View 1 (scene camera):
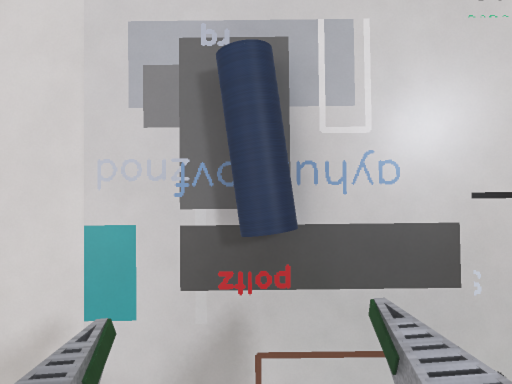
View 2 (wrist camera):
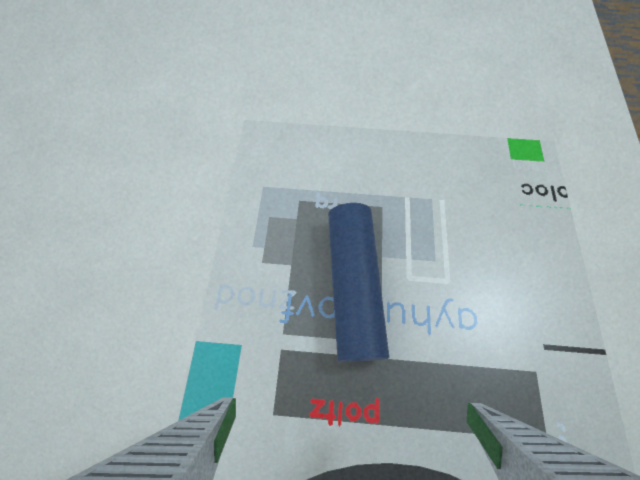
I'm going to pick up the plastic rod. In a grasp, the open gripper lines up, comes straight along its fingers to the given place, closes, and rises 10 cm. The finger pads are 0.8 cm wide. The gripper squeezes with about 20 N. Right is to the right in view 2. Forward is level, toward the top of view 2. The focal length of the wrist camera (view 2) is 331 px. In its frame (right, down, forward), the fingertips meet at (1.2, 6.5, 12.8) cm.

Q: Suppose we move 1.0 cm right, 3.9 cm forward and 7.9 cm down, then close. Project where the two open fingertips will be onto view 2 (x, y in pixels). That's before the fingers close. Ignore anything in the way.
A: (285, 332) and (422, 335)

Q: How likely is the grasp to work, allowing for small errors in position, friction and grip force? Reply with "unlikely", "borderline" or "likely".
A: likely

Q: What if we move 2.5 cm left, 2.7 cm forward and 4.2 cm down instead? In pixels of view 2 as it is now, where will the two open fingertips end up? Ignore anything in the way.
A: (211, 345) and (378, 349)

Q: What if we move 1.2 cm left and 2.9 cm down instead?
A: (224, 402) and (415, 406)

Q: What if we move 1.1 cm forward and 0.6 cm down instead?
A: (240, 376) and (455, 381)

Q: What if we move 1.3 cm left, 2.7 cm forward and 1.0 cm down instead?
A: (217, 338) and (416, 343)
